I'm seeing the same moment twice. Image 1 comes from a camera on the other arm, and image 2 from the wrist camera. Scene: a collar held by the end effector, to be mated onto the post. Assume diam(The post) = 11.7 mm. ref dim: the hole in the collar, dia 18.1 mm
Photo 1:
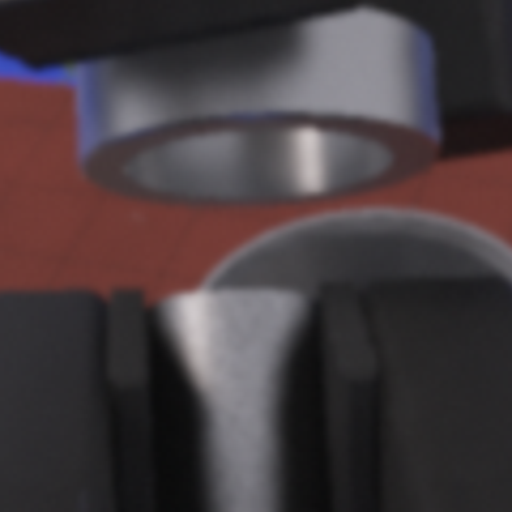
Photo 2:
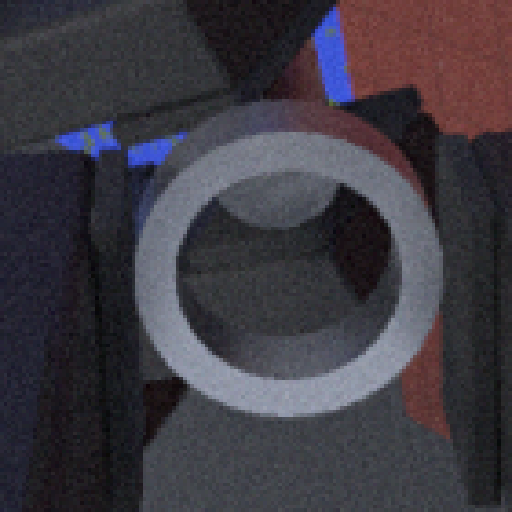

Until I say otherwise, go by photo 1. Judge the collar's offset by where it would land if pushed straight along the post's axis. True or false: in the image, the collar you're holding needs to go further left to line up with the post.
True

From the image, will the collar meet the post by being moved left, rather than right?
Yes
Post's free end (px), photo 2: [275, 166]
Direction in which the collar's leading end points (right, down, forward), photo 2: [0.02, -0.24, 0.97]
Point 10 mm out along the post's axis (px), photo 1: [225, 163]
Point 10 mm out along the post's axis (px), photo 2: [281, 212]
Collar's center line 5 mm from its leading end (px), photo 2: [286, 262]
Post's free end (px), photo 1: [232, 307]
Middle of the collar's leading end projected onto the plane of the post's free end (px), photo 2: [277, 193]
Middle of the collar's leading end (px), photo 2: [283, 237]
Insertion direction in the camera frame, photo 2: [0.02, -0.24, 0.97]

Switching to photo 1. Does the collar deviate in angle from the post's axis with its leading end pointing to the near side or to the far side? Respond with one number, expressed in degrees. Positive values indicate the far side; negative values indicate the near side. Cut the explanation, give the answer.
0

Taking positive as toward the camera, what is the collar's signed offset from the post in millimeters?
+1 mm

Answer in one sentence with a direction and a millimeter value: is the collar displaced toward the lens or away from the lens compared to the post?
It is displaced 1 mm toward the lens.
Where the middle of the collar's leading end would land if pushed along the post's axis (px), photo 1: [266, 303]
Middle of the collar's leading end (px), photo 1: [258, 165]
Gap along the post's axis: 10 mm
